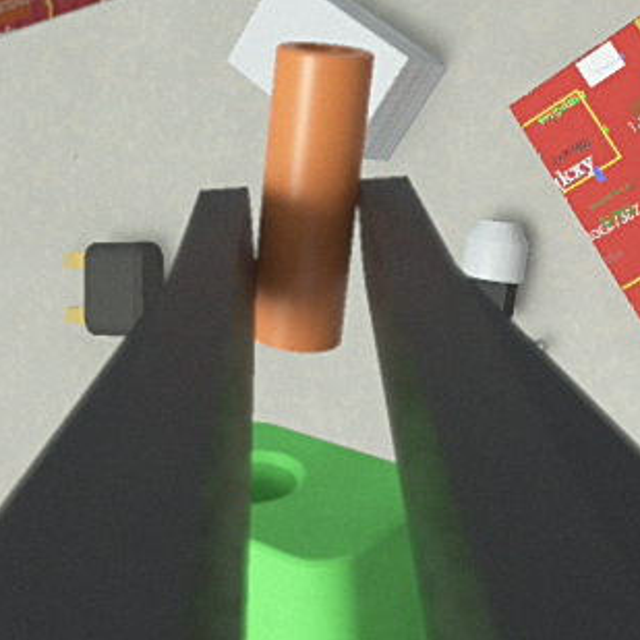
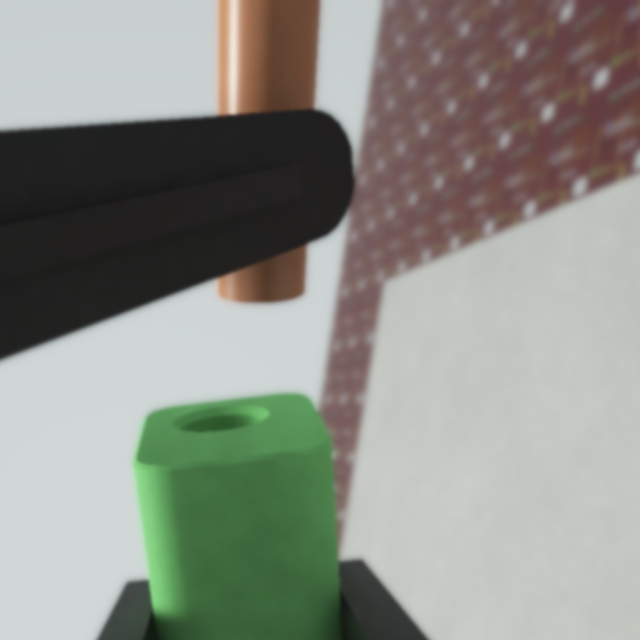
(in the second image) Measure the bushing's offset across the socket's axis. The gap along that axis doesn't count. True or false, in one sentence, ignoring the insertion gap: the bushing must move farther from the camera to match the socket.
True, it must move farther from the camera.
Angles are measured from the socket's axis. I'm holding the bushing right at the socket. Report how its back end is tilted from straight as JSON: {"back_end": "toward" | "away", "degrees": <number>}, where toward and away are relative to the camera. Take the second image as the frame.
{"back_end": "toward", "degrees": 8}
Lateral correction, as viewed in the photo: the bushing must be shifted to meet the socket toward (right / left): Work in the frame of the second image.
Left
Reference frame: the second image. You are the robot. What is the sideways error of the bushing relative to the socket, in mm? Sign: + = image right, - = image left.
+6 mm
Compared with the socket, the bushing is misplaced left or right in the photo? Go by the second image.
Right
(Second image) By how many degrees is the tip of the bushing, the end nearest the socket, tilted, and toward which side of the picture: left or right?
6° to the left
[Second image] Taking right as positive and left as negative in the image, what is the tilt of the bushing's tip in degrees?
-6°
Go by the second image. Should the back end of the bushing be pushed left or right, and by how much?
Left, 6°
